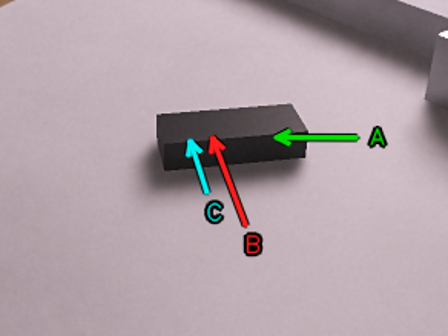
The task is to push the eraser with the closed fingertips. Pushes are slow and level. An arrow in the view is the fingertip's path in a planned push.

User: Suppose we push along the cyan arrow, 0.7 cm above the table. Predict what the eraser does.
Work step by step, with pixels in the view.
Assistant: The push goes from (206, 192) to (190, 141).
In the view, it goes mostly up.
The center of mass is at (230, 135).
The push's line passes left of the center of mass.
Pushing up, left of the center of mass, turns it clockwise.
Answer: It slides, and turns clockwise by about 40° (seen from above).
